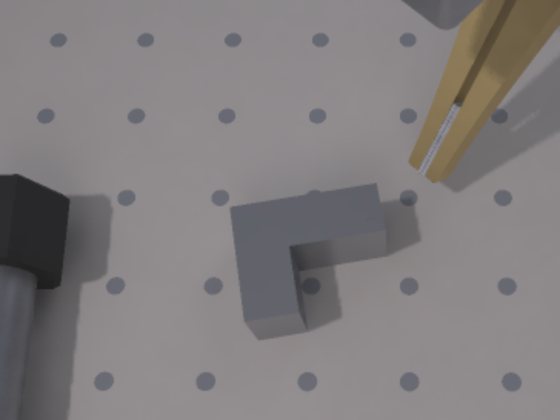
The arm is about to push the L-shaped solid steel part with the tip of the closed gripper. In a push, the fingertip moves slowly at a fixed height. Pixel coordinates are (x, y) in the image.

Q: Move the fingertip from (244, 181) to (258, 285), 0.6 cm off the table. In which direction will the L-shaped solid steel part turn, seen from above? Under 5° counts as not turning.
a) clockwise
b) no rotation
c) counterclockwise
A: c
